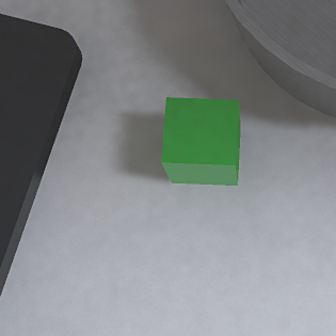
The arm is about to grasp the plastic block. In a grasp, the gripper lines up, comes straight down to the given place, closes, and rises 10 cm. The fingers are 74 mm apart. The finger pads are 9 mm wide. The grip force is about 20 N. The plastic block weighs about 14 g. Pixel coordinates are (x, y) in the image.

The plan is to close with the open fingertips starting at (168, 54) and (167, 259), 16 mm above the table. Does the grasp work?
Yes
